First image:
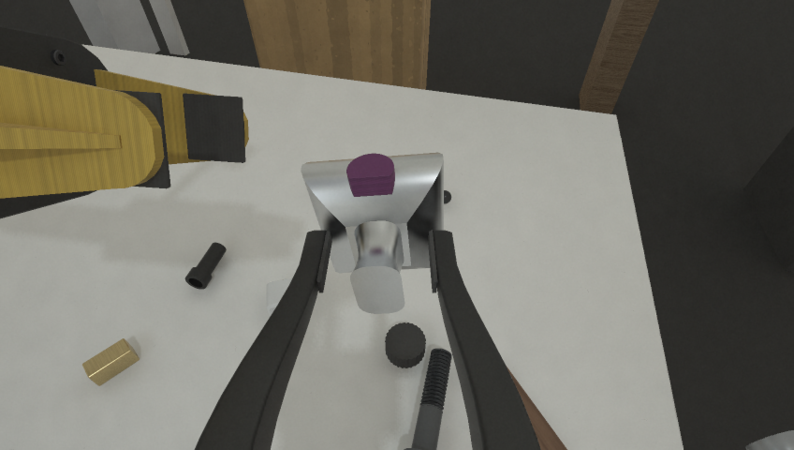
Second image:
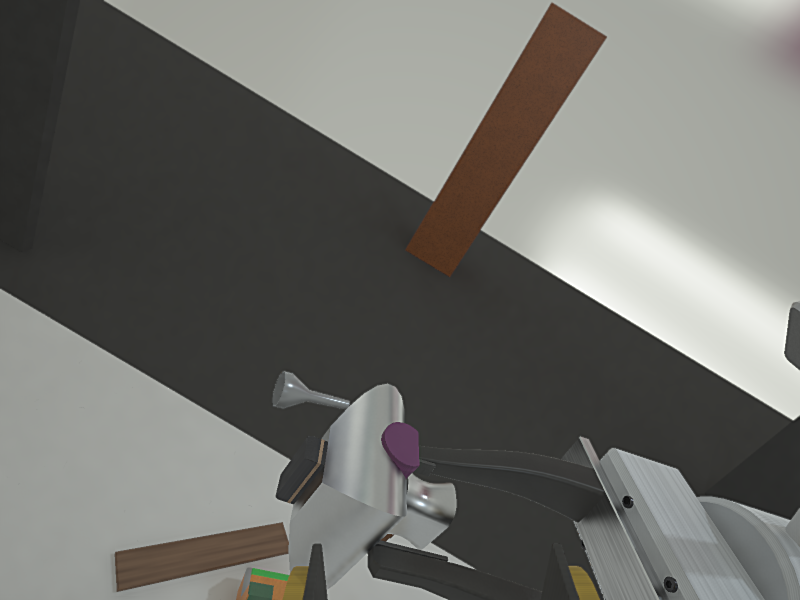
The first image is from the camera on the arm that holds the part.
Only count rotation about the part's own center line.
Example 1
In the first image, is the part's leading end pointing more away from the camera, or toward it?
Away
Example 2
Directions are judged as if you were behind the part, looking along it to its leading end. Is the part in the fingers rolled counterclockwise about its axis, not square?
Yes
